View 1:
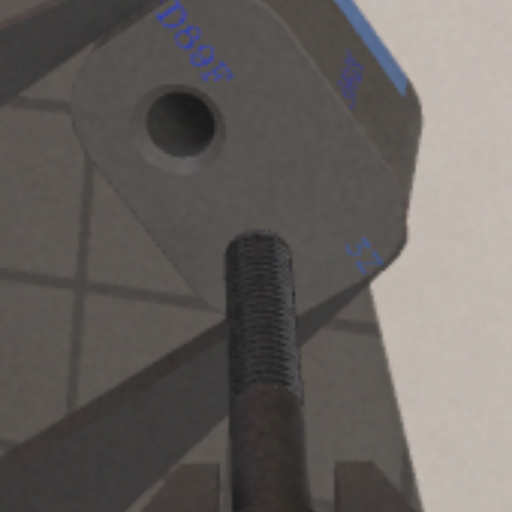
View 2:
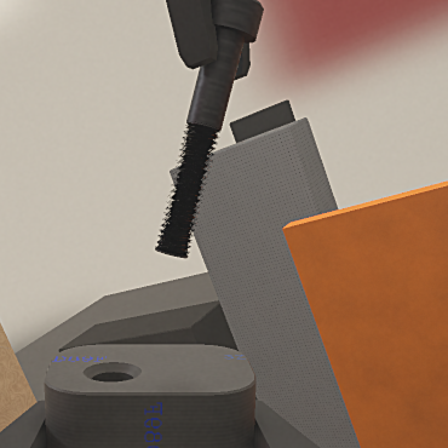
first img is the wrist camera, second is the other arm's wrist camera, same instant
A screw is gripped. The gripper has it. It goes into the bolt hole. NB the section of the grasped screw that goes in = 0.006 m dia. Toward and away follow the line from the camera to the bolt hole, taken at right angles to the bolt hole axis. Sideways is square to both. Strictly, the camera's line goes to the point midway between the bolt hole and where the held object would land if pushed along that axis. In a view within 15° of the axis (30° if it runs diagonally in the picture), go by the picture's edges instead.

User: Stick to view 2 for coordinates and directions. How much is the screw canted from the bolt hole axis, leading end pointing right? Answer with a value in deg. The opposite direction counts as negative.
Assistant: -14

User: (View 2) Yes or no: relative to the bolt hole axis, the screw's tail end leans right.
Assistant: Yes

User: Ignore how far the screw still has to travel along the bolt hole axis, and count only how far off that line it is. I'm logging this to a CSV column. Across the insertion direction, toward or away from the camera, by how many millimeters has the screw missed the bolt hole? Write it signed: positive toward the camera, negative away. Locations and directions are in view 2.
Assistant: -6.1

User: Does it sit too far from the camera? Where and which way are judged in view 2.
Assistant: Yes.

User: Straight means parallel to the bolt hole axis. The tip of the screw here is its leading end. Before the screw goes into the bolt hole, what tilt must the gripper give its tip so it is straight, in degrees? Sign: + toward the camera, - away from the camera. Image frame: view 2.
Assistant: -3°
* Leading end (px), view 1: (257, 254)
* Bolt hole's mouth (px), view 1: (178, 129)
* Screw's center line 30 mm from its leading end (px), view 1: (271, 492)
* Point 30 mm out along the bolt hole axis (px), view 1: (106, 261)
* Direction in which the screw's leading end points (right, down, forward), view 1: [-0.04, -0.54, 0.84]
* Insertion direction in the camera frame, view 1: [0.14, -0.39, 0.91]
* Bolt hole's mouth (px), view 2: (112, 371)
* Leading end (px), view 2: (171, 253)
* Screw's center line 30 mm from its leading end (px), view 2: (217, 71)
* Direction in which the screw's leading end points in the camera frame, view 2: [-0.24, 0.96, 0.17]
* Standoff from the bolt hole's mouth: 18.4 mm
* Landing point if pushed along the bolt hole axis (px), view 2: (170, 359)
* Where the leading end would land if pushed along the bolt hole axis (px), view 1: (285, 174)

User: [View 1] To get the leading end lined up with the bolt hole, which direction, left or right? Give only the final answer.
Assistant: Left

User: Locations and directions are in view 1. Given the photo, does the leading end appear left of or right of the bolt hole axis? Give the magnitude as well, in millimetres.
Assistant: Right, 11.5 mm
